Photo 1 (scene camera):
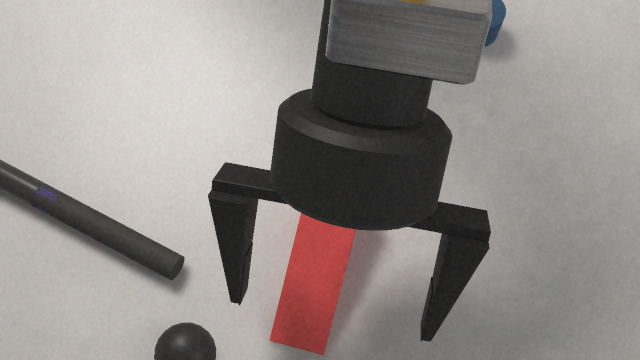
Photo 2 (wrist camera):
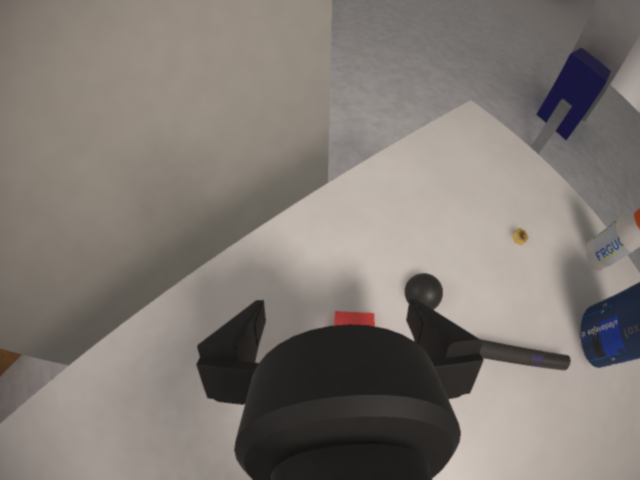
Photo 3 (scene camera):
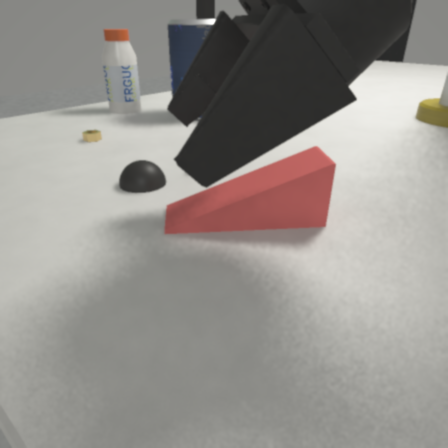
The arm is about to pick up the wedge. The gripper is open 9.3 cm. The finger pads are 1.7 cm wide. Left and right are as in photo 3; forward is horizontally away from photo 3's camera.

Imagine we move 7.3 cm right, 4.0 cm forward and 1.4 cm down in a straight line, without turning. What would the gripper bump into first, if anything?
Nothing
